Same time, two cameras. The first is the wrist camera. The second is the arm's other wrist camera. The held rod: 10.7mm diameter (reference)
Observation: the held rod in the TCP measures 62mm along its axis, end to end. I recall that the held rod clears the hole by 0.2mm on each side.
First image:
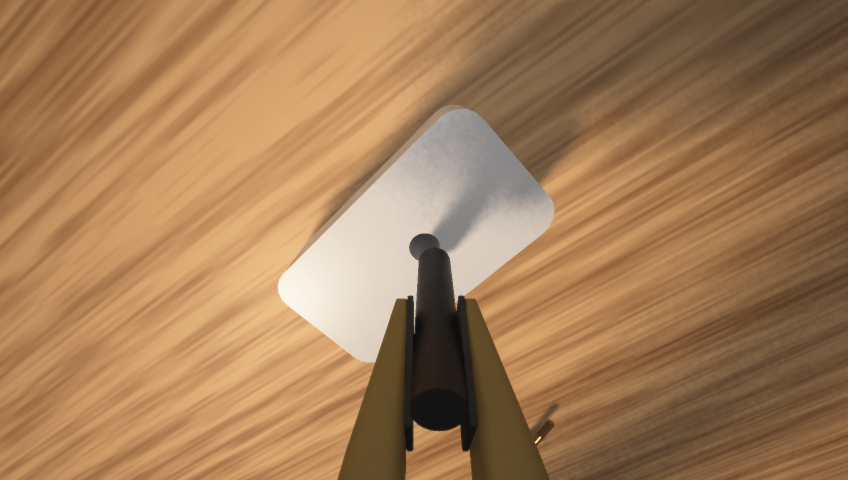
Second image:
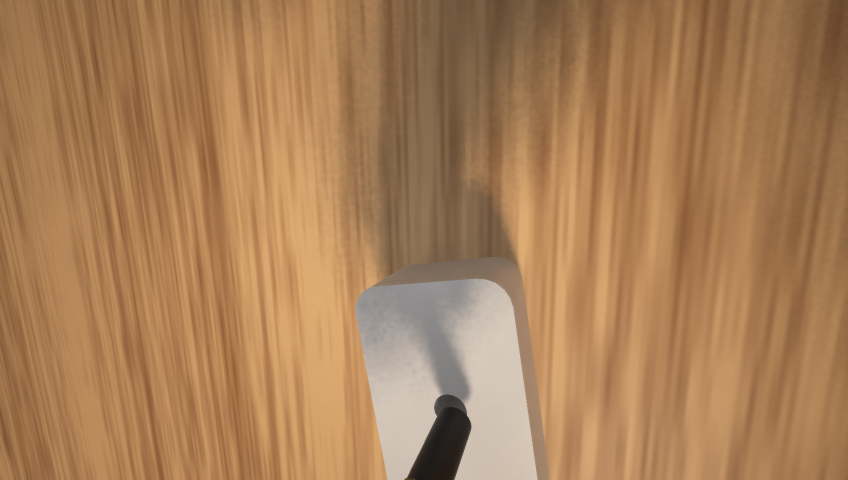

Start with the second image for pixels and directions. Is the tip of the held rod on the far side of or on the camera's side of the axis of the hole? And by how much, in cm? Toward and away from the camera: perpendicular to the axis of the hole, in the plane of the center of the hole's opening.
Camera's side, 0.27 cm
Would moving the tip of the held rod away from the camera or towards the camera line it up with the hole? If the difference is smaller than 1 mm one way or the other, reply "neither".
Away
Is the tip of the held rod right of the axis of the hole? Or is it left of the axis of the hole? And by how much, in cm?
Right, 0.25 cm
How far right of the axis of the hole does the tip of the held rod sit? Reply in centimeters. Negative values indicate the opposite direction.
0.25
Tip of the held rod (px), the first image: (434, 262)
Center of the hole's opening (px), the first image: (424, 247)
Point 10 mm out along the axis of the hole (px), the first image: (424, 259)
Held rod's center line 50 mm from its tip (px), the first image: (437, 366)
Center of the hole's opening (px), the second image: (450, 410)
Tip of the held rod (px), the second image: (453, 423)
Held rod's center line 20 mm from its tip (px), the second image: (433, 473)
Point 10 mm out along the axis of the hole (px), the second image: (441, 430)
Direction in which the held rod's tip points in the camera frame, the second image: [0.35, -0.18, 0.92]
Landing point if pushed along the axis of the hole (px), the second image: (460, 407)
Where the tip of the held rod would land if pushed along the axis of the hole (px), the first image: (433, 252)
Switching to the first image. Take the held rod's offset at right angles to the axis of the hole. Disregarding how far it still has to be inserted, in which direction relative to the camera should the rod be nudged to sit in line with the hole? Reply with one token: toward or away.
toward
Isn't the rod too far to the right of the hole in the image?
Yes
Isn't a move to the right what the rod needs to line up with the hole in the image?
No
